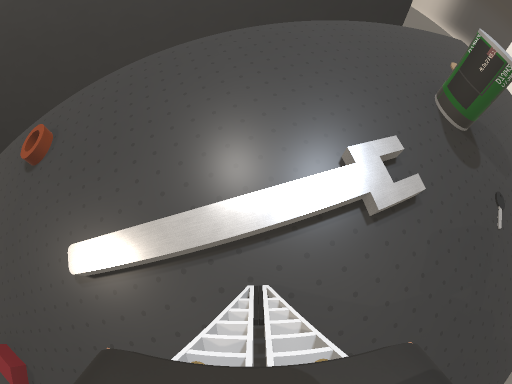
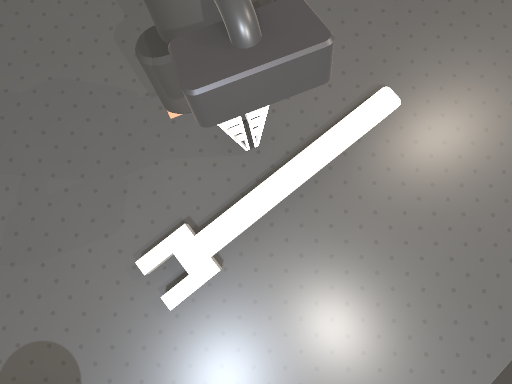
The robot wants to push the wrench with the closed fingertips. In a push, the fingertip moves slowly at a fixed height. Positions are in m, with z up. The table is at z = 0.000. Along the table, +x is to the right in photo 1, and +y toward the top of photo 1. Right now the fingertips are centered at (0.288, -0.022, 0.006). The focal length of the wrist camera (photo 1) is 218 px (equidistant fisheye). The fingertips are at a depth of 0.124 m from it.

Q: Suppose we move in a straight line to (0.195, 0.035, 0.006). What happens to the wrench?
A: It slides, and turns clockwise by about 15° (seen from above).

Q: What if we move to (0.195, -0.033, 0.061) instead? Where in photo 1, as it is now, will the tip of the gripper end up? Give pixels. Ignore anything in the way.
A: (67, 291)
